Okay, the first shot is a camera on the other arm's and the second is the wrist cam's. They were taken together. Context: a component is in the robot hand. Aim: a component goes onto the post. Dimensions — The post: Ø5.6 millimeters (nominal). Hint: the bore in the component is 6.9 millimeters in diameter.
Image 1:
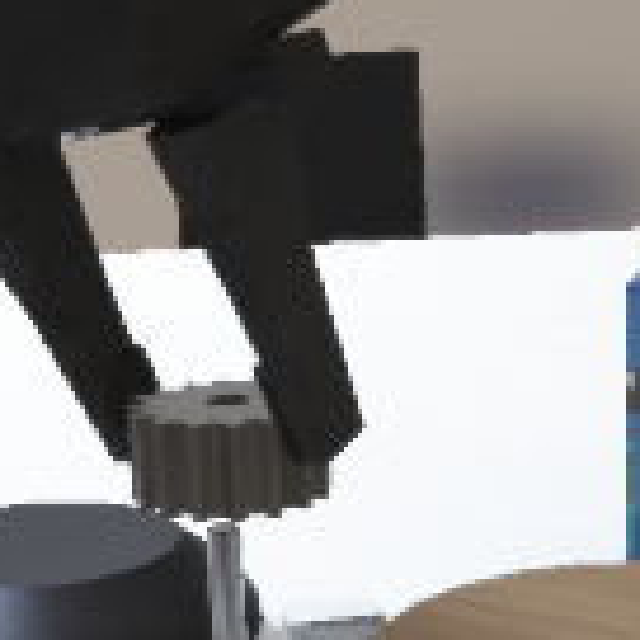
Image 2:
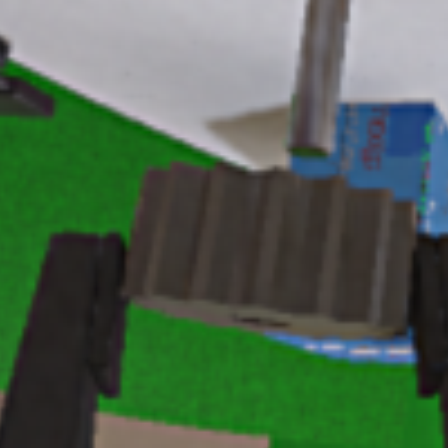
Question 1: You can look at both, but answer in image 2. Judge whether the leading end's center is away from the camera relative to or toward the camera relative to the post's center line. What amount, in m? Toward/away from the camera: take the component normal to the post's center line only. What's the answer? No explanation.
0.000 m
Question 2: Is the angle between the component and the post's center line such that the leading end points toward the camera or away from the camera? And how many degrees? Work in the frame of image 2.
0°
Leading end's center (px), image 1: (232, 493)
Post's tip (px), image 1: (223, 526)
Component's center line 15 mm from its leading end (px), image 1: (227, 401)
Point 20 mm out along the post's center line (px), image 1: (216, 406)
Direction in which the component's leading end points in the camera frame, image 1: [0.06, 0.98, 0.16]
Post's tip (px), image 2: (307, 154)
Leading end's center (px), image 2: (280, 199)
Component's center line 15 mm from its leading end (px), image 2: (261, 320)
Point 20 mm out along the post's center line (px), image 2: (283, 314)
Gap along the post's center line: 0.006 m
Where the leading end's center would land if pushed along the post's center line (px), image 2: (287, 151)
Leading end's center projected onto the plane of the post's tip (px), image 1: (234, 529)
